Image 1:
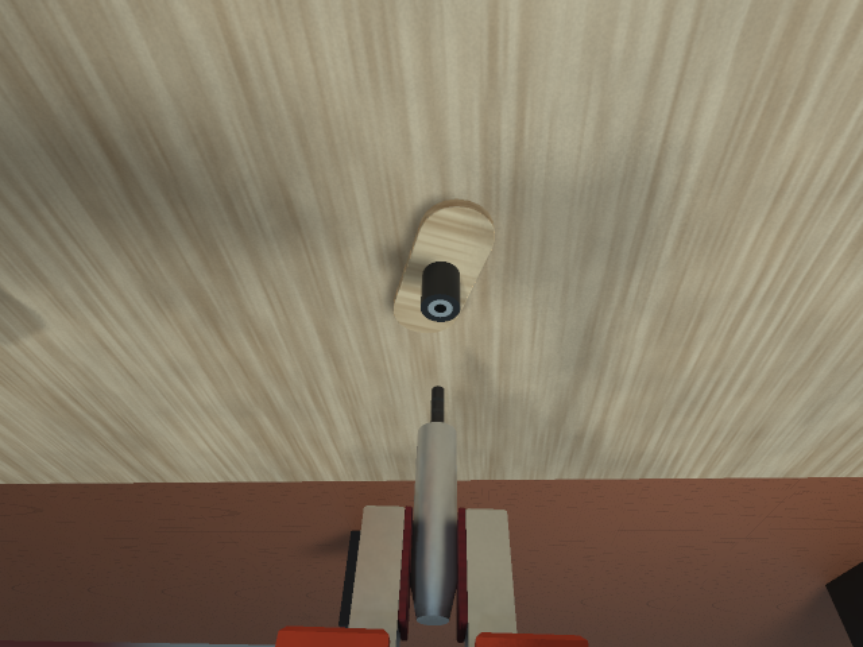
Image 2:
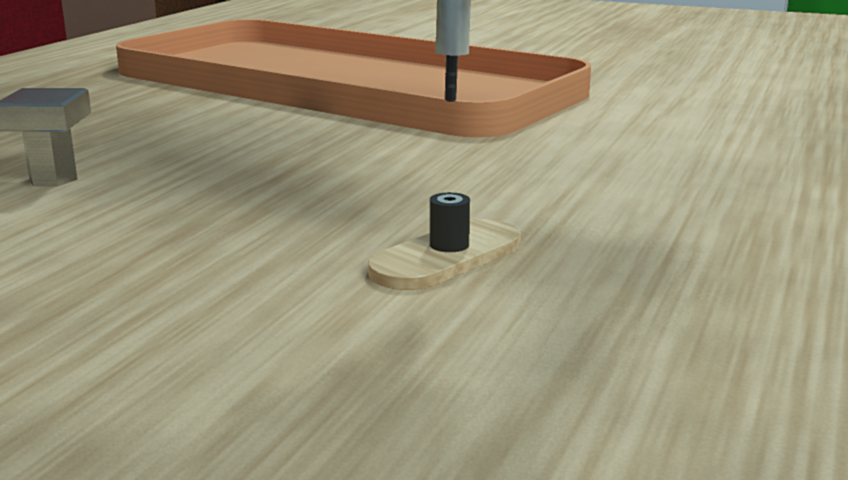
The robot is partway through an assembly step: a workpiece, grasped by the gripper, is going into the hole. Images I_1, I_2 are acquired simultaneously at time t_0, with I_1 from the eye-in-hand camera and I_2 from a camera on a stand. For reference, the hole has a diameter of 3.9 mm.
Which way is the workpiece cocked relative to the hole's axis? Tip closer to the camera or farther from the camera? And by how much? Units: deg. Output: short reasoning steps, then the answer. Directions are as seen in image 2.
If it were straight, the workpiece would be seen about 76° from end-on
It's seen about 79° from end-on
Its back end leans 79 - 76 = 3° farther from the camera, so its tip points closer to the camera
Answer: 3° closer

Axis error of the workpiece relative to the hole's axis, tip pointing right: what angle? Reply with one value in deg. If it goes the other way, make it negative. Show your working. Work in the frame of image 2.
Tip at [450, 101]
20 mm back along its center line: [452, 31]
If it were straight, that would be at [450, 32]
The difference has a component of 1.8 px right
At about 3.53 px/mm, that's 1.8 / 3.53 = 0.5 mm
Its back end leans asin(0.5 / 20) = 1° that way, so its tip points left
Answer: -1
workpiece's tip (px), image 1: [438, 388]
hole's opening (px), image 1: [440, 308]
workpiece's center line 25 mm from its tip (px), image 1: [436, 473]
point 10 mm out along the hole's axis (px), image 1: [439, 332]
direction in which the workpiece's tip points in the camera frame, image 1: [0.03, -0.70, 0.72]
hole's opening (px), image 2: [449, 198]
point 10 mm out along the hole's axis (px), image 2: [450, 167]
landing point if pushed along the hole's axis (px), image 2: [449, 198]
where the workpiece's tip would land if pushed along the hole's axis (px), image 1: [440, 308]
